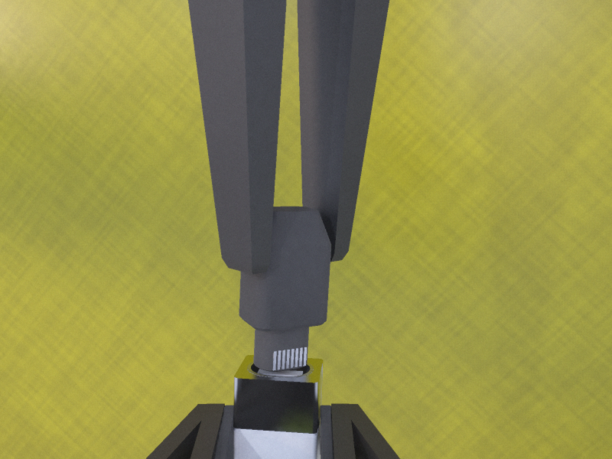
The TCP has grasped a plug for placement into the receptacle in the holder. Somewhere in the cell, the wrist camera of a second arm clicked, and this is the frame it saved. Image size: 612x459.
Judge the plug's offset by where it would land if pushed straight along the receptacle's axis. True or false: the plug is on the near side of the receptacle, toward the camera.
False
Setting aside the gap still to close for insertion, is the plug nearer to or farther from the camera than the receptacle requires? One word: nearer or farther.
farther
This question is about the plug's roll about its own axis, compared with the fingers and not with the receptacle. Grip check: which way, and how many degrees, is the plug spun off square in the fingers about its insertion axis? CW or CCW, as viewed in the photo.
CW 15°
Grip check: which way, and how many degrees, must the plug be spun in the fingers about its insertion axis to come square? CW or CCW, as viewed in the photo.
CCW 15°
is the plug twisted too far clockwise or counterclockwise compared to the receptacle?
counterclockwise
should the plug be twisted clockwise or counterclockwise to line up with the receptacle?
clockwise
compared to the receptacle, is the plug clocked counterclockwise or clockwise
counterclockwise
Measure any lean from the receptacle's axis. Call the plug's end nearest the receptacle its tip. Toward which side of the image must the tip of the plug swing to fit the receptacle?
Right
